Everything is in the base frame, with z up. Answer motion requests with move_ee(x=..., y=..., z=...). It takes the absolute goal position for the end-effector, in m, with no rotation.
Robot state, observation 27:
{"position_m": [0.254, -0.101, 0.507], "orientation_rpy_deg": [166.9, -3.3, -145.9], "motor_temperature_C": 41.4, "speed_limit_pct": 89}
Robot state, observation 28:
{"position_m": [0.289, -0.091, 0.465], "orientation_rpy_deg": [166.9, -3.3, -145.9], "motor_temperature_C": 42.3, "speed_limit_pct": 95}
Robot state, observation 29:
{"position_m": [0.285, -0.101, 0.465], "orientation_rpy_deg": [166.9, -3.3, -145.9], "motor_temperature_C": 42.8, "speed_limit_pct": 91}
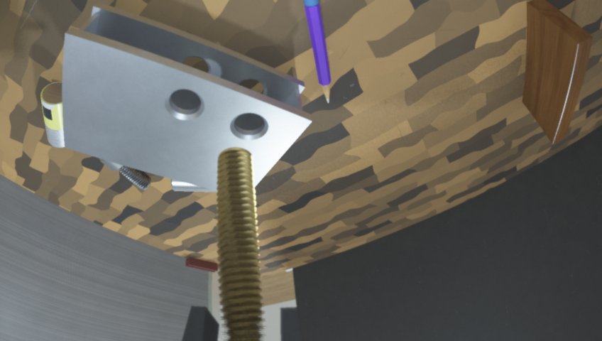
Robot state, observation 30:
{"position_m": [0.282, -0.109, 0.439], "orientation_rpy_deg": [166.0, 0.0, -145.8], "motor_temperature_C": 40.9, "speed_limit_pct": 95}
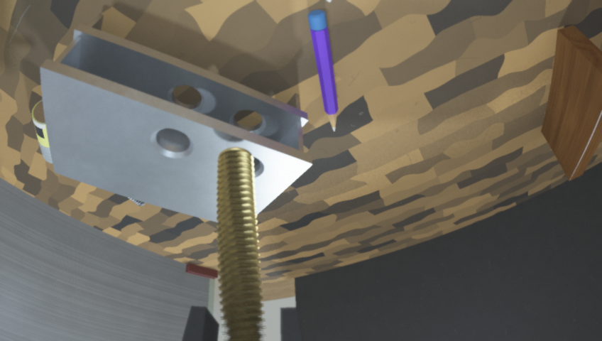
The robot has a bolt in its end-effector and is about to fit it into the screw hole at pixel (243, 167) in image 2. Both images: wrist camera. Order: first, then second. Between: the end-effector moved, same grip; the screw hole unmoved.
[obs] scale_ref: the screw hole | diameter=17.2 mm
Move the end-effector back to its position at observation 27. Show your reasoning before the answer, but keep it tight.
Now at [0.282, -0.109, 0.439]
Move by [-0.028, 0.008, 0.068]
x: 0.282 - 0.028 = 0.254
y: -0.109 + 0.008 = -0.101
z: 0.439 + 0.068 = 0.507
Answer: move_ee(x=0.254, y=-0.101, z=0.507)
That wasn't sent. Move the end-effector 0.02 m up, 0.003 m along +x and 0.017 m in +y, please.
move_ee(x=0.285, y=-0.092, z=0.459)
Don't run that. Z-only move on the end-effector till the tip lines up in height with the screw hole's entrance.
move_ee(x=0.282, y=-0.109, z=0.432)
